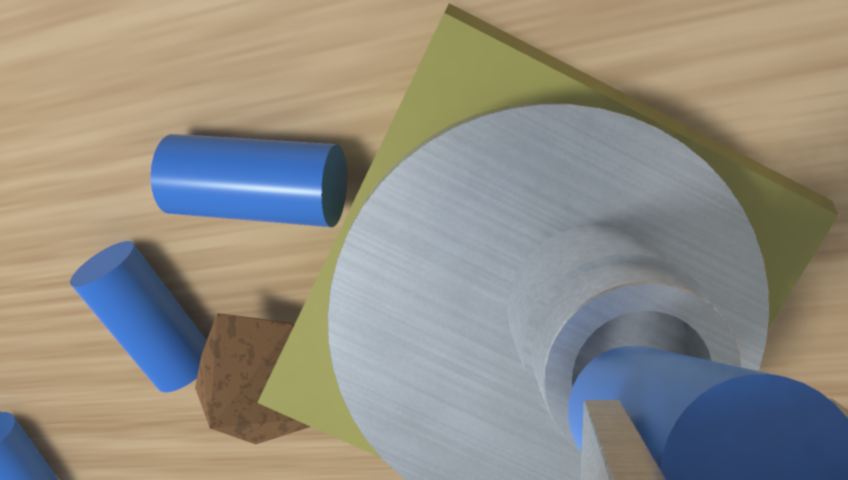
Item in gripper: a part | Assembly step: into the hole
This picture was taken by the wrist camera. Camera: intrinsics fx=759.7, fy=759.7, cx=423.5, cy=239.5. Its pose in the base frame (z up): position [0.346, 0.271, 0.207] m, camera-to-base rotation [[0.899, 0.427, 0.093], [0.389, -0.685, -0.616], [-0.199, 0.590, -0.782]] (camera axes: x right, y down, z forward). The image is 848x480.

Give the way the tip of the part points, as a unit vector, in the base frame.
[0.11, -0.67, -0.73]
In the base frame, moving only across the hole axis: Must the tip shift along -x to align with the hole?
No
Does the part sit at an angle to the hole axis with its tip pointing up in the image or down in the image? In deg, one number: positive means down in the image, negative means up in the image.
16.7
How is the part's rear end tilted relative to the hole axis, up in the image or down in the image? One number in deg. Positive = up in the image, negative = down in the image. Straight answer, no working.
16.7
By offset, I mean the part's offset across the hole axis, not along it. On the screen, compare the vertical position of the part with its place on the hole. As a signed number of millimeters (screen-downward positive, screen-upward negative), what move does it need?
-3 mm
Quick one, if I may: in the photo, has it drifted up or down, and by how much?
Down, 3 mm
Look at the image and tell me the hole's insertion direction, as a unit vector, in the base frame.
[0.00, -0.46, -0.89]
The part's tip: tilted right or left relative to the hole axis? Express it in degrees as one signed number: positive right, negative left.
-0.7
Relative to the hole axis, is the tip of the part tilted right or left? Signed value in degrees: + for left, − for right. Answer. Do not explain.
0.7
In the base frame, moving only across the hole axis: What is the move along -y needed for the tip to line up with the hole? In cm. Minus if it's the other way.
-0.4
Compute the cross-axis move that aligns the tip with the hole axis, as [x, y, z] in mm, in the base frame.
[2.5, 4.1, -2.1]
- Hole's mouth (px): [642, 377]
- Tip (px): [634, 412]
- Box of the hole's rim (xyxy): [572, 310, 712, 442]
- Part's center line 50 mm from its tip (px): [742, 469]
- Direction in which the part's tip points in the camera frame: [-0.01, 0.07, 1.00]
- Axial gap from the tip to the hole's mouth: 1.0 cm
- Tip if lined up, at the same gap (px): [656, 398]
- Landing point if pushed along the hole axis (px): [621, 391]
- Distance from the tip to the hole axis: 0.5 cm
